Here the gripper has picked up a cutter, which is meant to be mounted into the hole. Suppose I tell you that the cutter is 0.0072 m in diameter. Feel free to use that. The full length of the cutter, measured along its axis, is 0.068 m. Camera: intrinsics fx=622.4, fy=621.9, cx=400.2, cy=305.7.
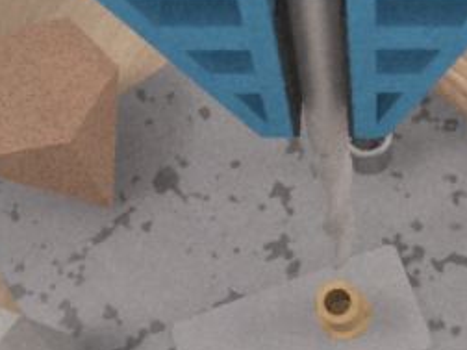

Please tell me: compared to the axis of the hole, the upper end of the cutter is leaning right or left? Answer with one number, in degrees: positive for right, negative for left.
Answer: 2
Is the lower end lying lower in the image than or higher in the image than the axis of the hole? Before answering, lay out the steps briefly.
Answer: Lower end at [342, 257], hole at [337, 301]
Gap along the axis ≈ 33.2 mm
Pushed straight in, it lands at [354, 287]
Its miss has a component of 14.4 px up in the image
Scale that way ≈ 3.58 px/mm
Offset = 14.4 / 3.58 = 4.0 mm
Final answer: higher
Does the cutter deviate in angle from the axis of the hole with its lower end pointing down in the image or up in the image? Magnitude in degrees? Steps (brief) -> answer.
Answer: Lower end at [342, 257]
50 mm back along its center line: [323, 82]
If it were straight, that would be at [308, 170]
The difference has a component of 95.3 px up in the image
At about 6.37 px/mm, that's 95.3 / 6.37 = 15.0 mm
Its upper end leans asin(15.0 / 50) = 17° that way, so its lower end points down in the image
Final answer: 17 deg down
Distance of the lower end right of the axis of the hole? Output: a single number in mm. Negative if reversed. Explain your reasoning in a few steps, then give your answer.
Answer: Lower end at [342, 257], hole at [337, 301]
Gap along the axis ≈ 33.2 mm
Pushed straight in, it lands at [354, 287]
Its miss has a component of 16.5 px right
Scale that way ≈ 3.65 px/mm
Offset = 16.5 / 3.65 = 4.5 mm
Final answer: 4.5
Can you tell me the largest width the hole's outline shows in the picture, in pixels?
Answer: 28
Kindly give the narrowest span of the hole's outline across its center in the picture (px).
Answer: 27
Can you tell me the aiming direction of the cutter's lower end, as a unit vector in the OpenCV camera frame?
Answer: [-0.03, 0.46, 0.89]
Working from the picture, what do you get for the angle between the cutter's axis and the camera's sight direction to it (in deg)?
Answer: 32
